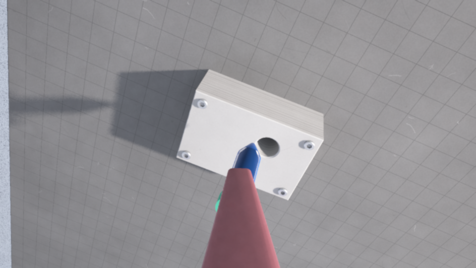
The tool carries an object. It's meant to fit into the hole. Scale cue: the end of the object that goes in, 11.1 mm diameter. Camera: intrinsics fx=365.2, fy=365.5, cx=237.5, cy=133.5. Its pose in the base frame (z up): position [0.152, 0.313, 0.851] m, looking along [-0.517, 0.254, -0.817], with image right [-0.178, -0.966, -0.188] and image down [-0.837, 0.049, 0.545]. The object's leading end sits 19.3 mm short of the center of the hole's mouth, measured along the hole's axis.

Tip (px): (252, 145)
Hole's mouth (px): (267, 147)
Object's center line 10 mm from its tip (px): (248, 157)
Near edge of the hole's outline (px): (269, 138)
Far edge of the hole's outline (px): (264, 157)
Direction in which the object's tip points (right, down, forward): [0.21, -0.54, 0.82]
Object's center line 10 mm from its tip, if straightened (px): (249, 157)
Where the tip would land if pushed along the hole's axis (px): (258, 124)

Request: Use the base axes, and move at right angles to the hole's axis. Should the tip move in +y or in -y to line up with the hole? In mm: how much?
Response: 2.5 mm -y

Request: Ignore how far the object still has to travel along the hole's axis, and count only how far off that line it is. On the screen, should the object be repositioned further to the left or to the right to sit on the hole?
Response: It should be repositioned further to the right.

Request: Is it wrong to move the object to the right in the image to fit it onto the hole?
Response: No

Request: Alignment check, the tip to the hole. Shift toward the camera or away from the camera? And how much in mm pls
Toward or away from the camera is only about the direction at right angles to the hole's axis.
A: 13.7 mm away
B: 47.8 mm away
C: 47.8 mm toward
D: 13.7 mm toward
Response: A

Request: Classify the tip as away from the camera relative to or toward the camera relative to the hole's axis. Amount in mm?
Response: 13.7 mm toward

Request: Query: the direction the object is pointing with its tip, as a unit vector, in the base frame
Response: [-0.01, -0.02, -1.00]

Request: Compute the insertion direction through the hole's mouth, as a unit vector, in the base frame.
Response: [0.00, 0.00, -1.00]
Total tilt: 1 degree
